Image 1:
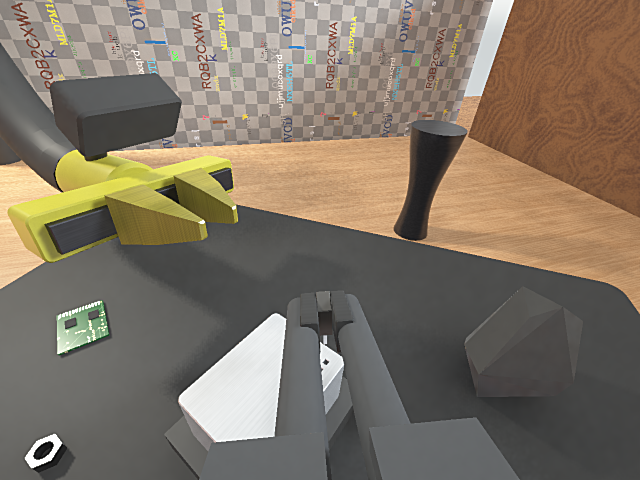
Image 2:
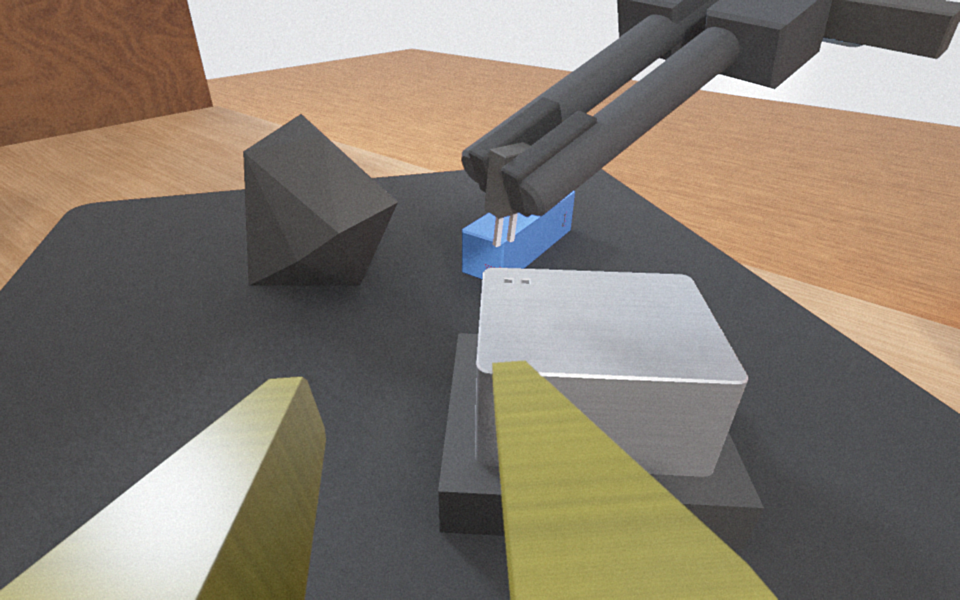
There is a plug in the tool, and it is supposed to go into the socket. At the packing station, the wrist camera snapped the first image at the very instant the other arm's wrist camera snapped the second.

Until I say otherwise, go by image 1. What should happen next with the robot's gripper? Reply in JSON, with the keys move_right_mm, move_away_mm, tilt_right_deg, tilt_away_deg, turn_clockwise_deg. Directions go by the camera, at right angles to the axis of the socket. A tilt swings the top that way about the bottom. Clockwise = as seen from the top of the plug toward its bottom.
{"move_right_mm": 0.4, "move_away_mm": -5.7, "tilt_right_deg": 4, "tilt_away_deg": 2, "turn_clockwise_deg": 41}
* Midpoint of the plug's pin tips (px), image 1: (324, 338)
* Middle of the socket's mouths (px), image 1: (322, 365)
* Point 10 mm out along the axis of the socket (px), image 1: (324, 353)
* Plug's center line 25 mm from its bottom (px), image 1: (323, 303)
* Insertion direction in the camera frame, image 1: [-0.05, 0.81, 0.59]
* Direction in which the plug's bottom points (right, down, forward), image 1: [0.03, 0.79, 0.61]
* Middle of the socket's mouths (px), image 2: (517, 280)
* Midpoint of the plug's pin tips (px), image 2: (503, 242)
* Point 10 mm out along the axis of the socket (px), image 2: (519, 251)
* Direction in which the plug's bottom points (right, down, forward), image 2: [-0.08, 0.81, 0.58]
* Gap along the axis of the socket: 14 mm
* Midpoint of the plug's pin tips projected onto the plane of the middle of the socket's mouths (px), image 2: (501, 285)
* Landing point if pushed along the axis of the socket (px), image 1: (323, 355)

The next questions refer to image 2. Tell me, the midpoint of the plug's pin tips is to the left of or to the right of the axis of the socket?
Left

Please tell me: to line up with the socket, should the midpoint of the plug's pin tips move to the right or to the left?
Right
